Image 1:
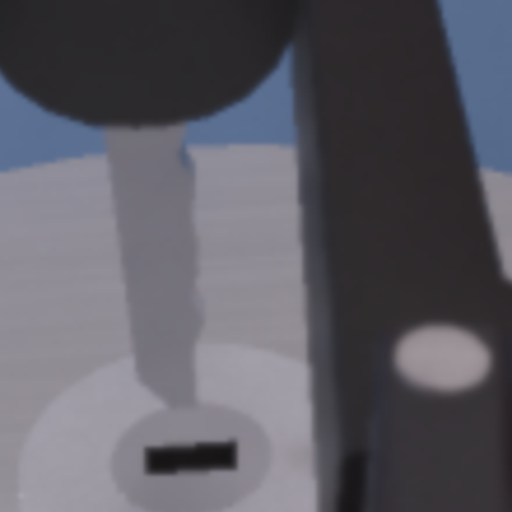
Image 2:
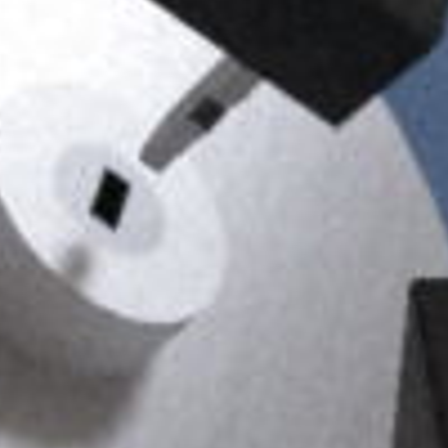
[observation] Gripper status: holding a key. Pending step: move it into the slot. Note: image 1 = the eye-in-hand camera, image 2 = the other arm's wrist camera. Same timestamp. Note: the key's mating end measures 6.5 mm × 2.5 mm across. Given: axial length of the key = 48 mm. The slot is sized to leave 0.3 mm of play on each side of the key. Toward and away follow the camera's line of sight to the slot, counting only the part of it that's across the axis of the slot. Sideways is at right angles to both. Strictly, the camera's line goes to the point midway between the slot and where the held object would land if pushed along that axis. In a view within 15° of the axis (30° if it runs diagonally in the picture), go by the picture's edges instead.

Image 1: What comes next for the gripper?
It's lined up and straight, so slide it straight in.
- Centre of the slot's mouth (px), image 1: (190, 458)
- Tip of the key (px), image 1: (184, 396)
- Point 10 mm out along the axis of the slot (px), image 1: (178, 359)
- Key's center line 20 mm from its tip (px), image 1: (159, 184)
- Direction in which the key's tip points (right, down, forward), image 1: [0.08, 0.82, 0.56]
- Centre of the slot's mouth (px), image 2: (110, 199)
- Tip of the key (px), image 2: (150, 160)
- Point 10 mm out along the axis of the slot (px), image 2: (174, 137)
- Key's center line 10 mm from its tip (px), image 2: (216, 97)
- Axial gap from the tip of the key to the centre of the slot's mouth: 6.3 mm
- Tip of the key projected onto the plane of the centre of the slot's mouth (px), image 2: (110, 199)
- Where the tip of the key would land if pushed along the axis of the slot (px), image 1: (192, 458)
